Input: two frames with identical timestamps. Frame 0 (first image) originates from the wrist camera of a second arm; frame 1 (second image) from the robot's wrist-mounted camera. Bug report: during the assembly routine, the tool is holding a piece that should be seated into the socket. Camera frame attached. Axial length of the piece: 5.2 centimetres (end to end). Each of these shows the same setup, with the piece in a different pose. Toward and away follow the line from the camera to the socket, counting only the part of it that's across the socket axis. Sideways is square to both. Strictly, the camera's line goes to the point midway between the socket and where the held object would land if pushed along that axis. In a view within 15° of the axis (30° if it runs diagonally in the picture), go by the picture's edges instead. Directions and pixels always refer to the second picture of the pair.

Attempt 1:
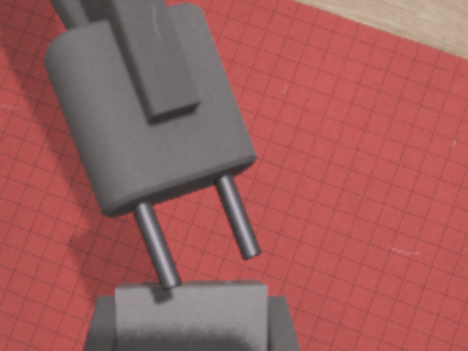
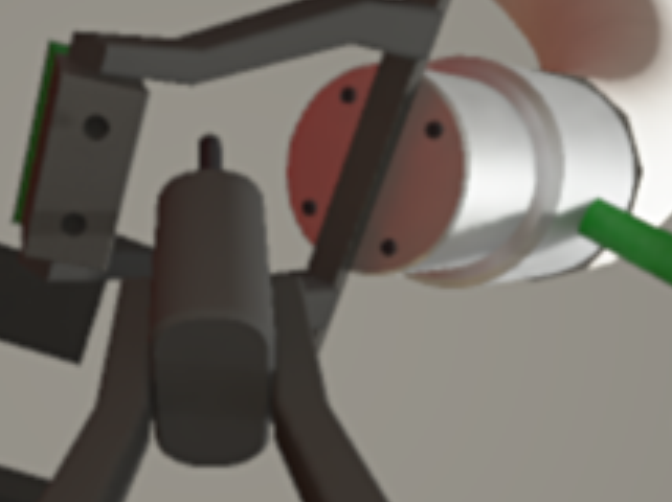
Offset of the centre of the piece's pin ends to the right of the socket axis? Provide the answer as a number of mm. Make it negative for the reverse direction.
20.7
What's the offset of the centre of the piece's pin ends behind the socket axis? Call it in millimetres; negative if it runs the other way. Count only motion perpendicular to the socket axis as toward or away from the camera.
9.7
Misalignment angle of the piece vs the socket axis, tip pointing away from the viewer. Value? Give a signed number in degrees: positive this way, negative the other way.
-13
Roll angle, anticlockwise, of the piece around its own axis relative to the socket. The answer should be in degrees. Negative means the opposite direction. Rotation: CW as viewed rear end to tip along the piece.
18
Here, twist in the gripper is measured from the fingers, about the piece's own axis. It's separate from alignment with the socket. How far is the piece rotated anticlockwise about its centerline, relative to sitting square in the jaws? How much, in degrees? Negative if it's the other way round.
0
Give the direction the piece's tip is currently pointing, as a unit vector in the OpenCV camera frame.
[0.00, -0.68, 0.73]
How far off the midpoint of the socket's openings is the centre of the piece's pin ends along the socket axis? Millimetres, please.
3.8 mm

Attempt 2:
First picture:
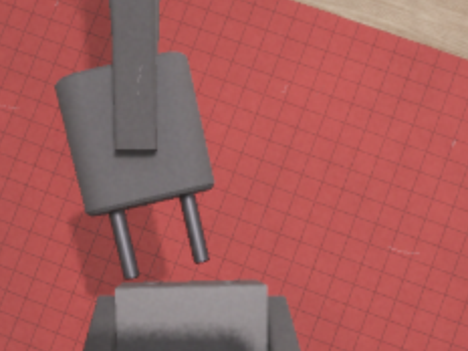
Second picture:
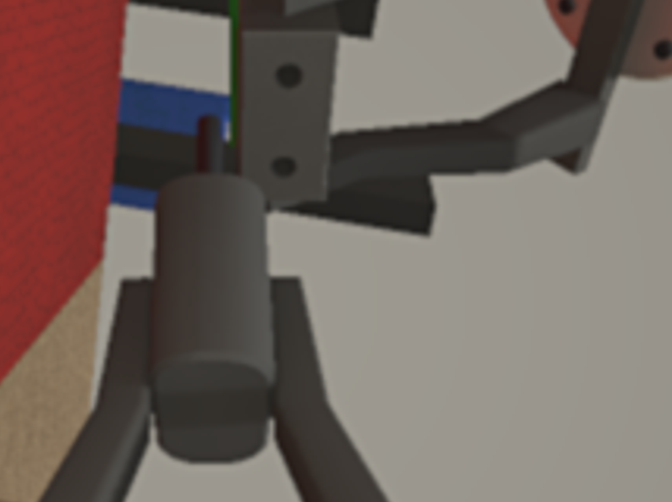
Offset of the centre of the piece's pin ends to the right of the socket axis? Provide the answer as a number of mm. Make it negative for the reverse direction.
-14.0
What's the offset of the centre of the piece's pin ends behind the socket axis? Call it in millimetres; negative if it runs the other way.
4.8
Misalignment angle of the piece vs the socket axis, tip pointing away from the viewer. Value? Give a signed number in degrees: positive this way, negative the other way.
-12
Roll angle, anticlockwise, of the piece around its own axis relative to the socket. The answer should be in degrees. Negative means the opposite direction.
0
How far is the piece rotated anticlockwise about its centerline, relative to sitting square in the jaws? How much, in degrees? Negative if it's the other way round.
0
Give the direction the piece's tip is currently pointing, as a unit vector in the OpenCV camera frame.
[-0.01, -0.82, 0.57]
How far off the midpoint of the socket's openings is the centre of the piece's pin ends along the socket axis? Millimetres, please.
2.4 mm

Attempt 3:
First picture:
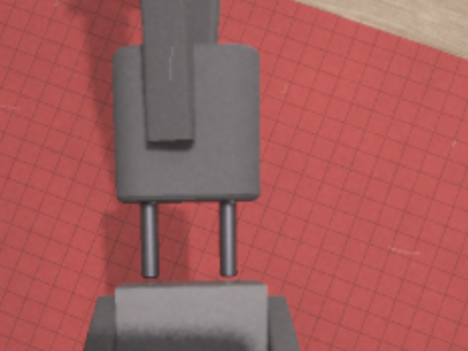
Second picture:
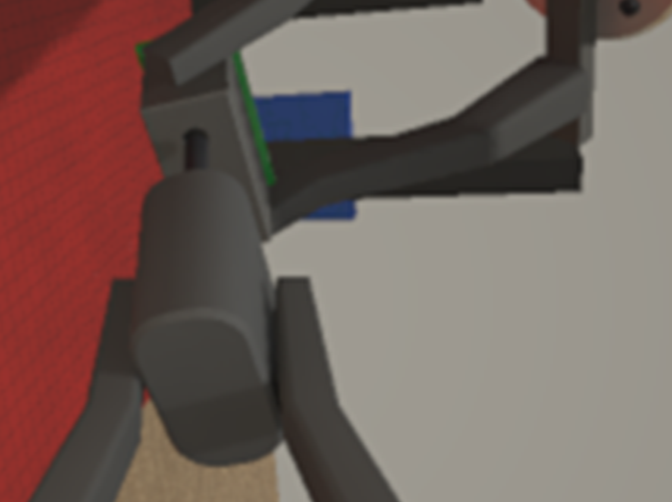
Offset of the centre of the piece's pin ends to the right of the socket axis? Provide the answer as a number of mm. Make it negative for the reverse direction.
0.2
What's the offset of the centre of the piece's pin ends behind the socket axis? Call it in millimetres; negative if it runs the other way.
0.1
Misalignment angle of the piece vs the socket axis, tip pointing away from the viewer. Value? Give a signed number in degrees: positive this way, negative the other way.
0
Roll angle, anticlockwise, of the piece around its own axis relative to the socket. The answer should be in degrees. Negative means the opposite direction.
0
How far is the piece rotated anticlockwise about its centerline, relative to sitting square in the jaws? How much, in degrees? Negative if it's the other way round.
14
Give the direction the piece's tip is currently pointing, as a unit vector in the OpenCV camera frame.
[0.00, -0.68, 0.73]
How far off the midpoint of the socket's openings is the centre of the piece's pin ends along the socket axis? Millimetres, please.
1.4 mm
